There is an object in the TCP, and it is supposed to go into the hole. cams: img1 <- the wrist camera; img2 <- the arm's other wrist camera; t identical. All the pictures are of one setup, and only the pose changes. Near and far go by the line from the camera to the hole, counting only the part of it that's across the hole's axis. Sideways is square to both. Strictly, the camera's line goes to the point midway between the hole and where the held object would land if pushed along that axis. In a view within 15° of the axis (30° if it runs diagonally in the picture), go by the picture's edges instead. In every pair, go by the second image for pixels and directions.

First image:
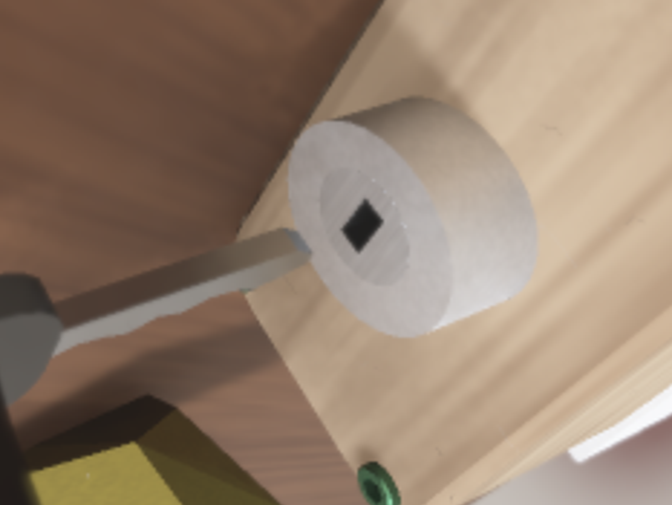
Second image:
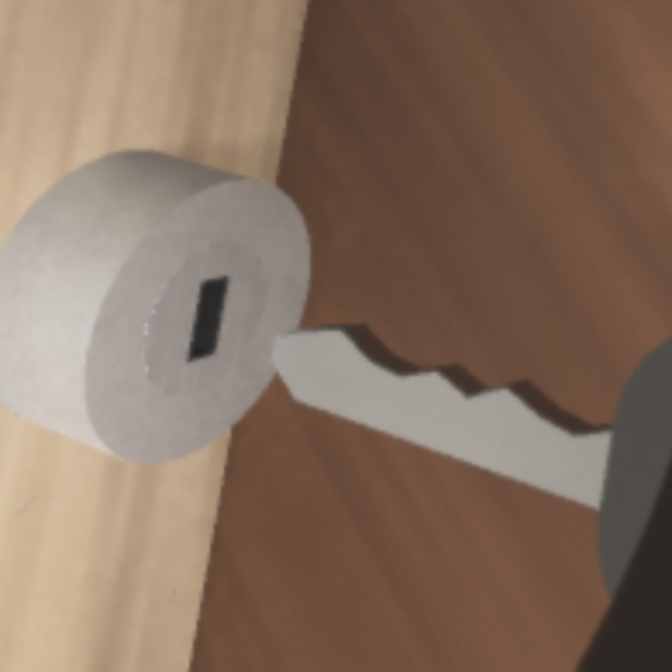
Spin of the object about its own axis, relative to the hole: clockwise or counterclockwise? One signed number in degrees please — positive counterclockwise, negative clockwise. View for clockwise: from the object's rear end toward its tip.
0
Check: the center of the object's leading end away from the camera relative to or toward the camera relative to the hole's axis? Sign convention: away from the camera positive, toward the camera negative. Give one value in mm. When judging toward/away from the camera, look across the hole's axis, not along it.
0.0
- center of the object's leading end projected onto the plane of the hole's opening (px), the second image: (208, 317)

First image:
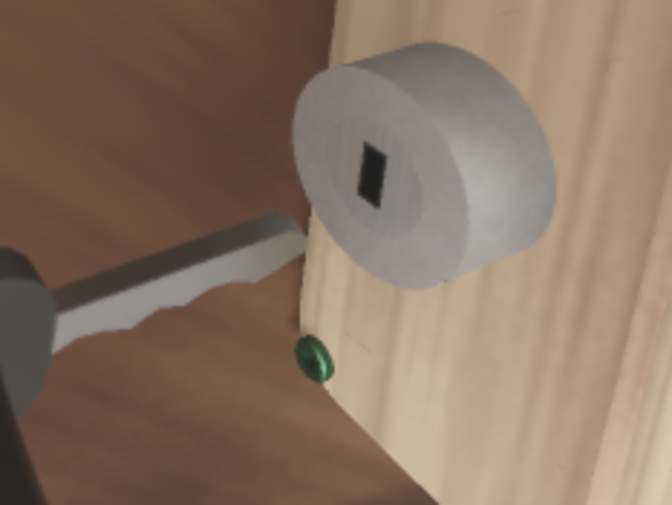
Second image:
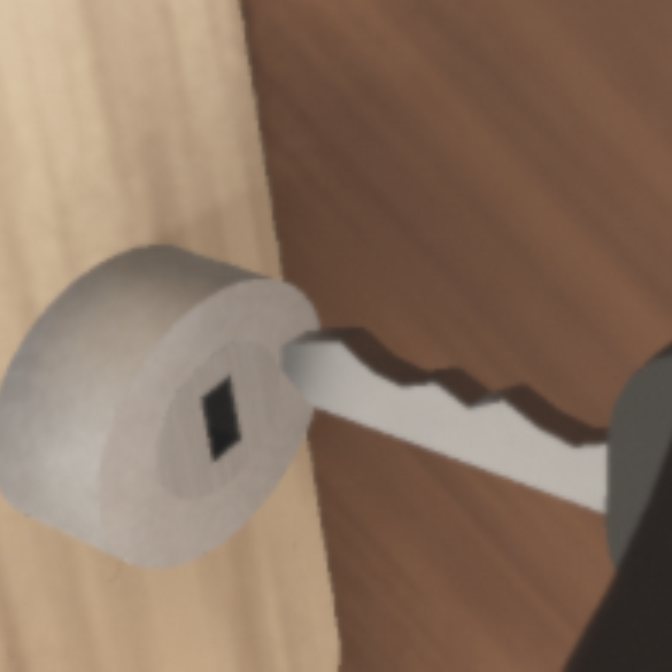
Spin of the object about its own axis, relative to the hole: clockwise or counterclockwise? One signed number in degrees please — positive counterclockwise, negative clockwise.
-9
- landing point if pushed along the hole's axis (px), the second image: (233, 328)

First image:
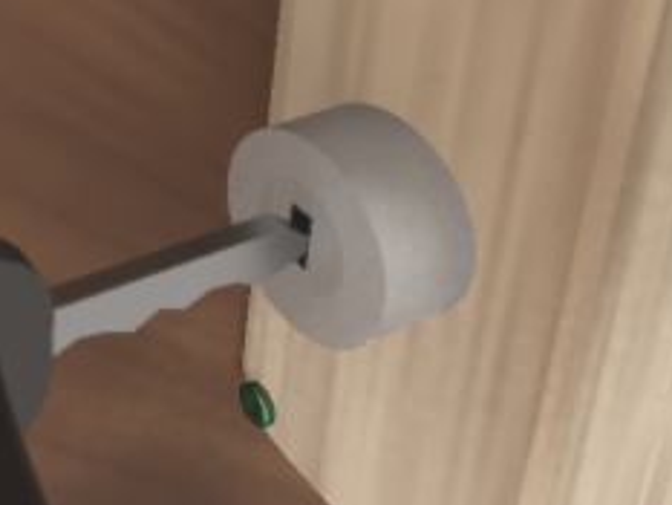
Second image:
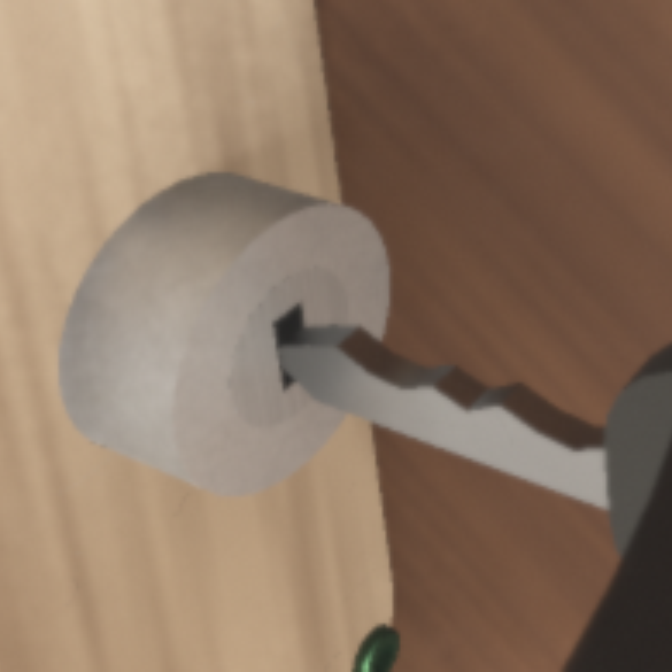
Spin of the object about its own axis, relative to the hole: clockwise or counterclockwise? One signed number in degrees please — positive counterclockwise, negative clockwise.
0
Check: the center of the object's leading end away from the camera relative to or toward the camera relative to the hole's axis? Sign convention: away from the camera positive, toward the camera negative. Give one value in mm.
0.0
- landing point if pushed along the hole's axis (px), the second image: (291, 346)
